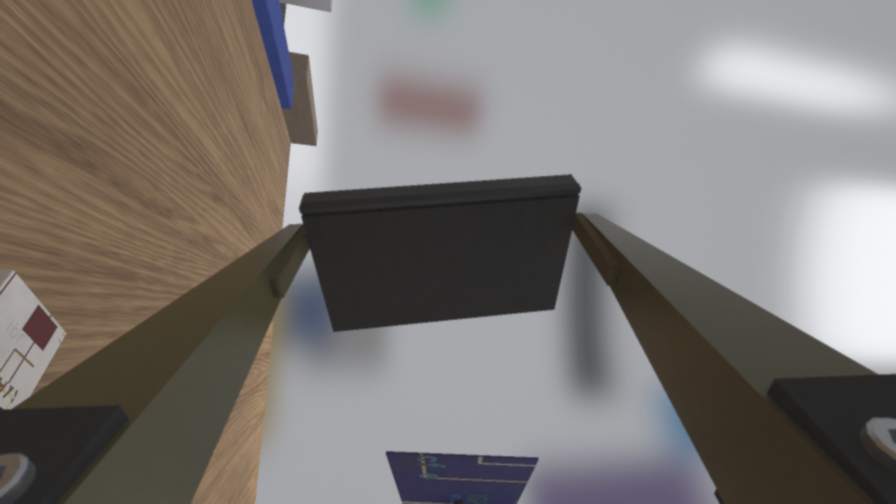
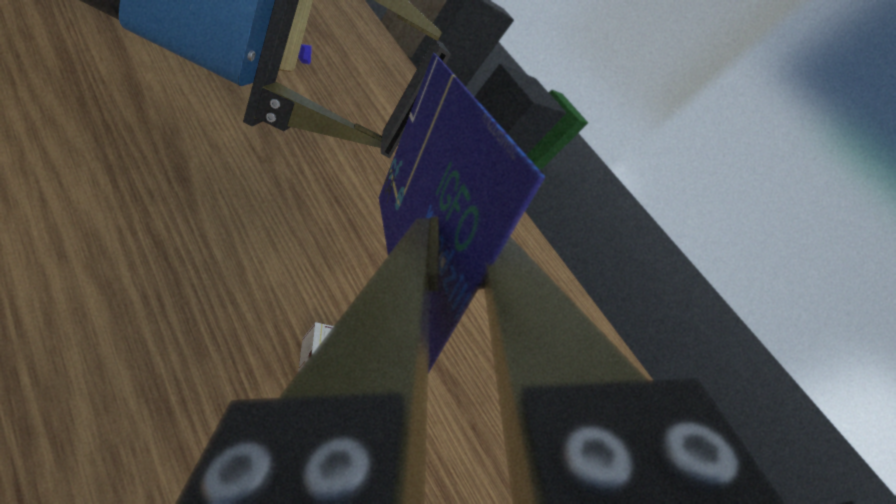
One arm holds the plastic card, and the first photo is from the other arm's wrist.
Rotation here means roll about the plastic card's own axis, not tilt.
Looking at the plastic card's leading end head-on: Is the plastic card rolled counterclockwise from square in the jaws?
yes
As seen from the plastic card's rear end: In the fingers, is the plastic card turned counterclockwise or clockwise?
clockwise
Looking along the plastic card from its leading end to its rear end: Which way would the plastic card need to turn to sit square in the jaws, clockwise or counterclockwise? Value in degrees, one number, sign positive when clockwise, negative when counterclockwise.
27
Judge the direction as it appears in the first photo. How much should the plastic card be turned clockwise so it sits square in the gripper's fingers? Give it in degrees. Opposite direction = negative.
27
